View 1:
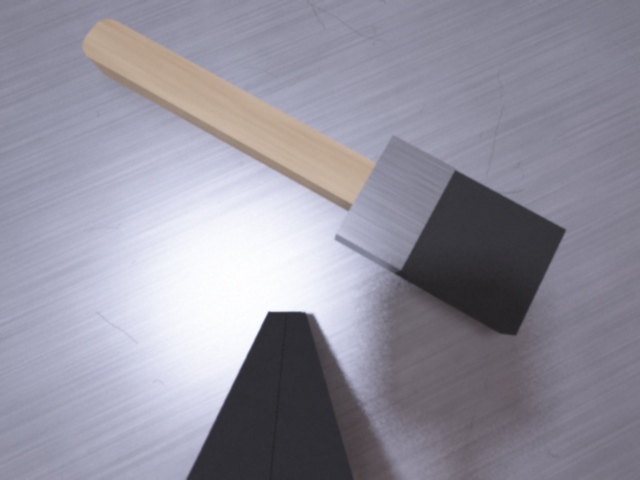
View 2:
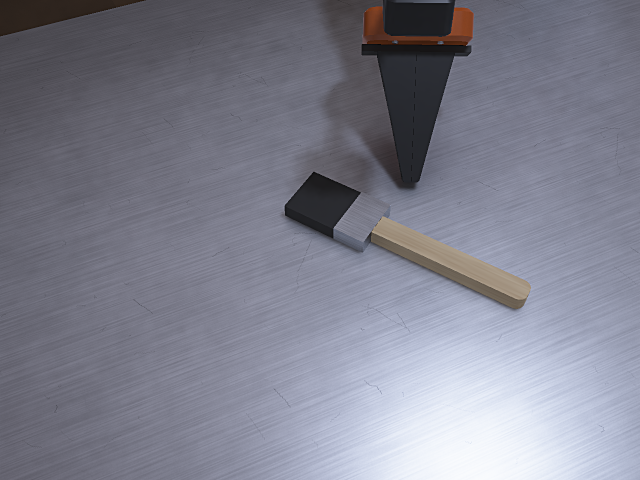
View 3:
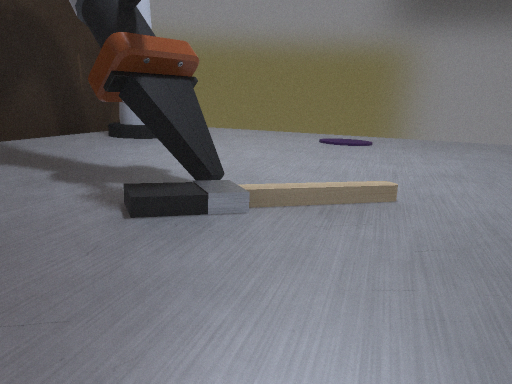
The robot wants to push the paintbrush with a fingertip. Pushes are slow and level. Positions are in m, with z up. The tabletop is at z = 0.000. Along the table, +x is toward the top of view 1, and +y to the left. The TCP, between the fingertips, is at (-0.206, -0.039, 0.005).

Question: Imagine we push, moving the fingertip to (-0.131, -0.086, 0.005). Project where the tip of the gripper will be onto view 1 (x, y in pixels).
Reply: (409, 128)

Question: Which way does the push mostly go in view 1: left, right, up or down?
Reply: up

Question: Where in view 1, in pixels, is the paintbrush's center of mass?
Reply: (349, 180)

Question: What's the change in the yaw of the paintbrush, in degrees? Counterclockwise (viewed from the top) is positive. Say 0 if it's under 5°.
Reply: 29

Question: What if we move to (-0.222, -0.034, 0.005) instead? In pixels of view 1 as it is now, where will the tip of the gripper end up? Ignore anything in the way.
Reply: (272, 369)
